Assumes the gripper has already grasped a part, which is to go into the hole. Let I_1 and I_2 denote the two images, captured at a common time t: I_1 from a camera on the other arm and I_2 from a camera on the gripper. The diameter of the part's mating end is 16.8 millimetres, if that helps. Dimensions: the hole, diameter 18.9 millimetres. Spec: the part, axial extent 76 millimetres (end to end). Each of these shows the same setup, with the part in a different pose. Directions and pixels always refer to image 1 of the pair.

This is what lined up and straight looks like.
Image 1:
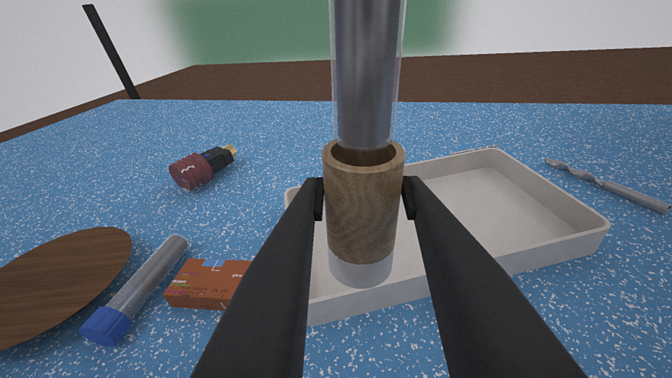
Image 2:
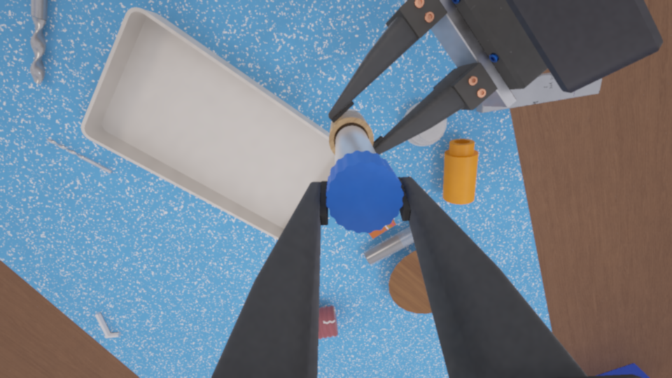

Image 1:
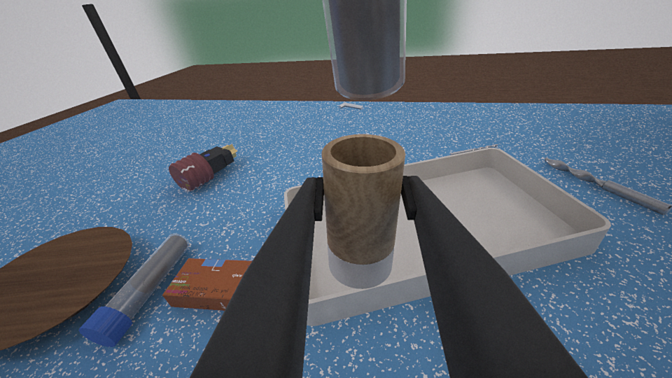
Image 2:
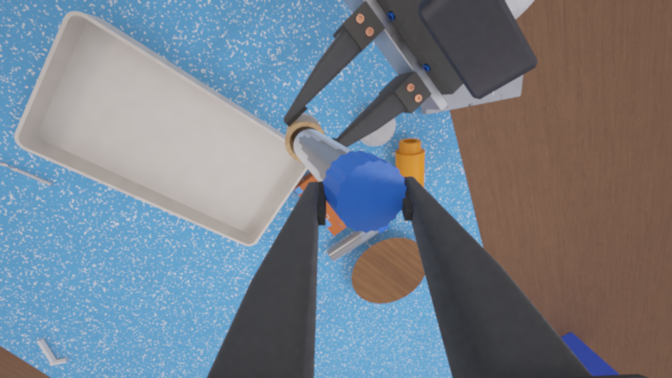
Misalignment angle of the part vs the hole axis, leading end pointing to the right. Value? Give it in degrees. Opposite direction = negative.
6

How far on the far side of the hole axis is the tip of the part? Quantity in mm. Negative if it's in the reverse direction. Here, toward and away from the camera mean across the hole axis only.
-2.3

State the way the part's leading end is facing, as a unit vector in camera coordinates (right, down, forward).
[0.14, 0.74, 0.66]
